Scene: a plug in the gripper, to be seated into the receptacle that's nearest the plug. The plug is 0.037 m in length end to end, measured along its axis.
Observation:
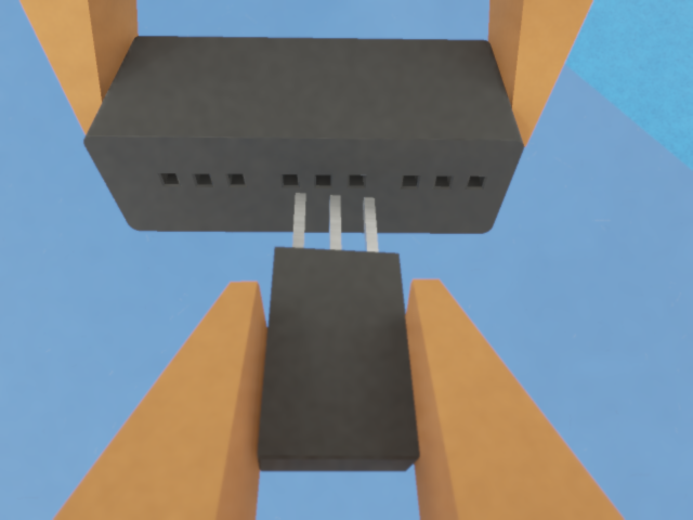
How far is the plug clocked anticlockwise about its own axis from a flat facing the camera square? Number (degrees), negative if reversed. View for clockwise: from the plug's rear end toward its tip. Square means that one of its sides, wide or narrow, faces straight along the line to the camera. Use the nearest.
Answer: -6

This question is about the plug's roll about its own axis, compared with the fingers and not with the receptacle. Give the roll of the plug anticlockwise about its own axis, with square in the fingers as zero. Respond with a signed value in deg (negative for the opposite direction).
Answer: -6

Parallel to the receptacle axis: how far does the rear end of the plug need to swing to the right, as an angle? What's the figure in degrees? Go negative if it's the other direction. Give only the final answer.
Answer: -1

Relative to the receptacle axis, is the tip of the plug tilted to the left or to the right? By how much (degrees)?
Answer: 1° left

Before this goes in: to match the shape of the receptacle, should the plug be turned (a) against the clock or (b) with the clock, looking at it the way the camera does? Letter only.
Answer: a

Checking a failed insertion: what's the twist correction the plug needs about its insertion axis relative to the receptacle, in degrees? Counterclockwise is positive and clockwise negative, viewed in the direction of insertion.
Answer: 6°

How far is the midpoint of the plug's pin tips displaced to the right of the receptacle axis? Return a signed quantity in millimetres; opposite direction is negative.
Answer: +2

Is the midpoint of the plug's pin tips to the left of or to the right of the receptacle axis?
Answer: right

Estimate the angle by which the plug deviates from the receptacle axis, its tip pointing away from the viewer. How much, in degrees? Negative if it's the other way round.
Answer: -1
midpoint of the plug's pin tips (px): (334, 198)
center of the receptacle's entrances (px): (323, 181)
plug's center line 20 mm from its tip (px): (335, 318)
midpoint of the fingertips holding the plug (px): (335, 314)
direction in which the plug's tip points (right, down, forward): [-0.02, -0.81, 0.58]
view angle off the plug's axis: 47°
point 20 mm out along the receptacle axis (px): (318, 292)
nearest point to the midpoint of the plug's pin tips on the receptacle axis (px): (322, 198)
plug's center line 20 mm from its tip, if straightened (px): (332, 317)
